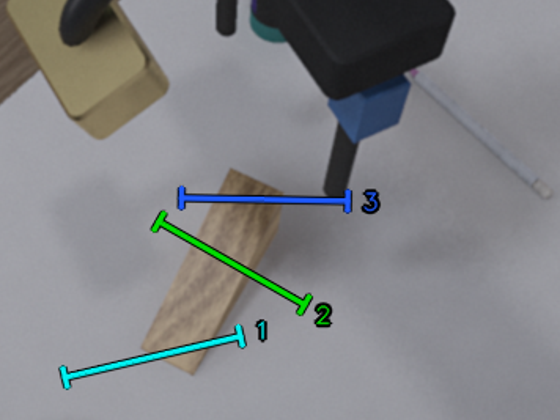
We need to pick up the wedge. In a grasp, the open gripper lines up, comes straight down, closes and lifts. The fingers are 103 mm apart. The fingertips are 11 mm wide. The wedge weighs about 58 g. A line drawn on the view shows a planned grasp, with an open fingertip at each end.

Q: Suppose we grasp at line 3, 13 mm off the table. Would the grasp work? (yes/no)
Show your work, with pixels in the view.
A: Open fingertips: (181, 197) and (347, 201)
Way in: clear.
The fingers overlap it by 33 mm from their tips.
They only catch its edge, so the first finger pushes it aside.
Answer: no
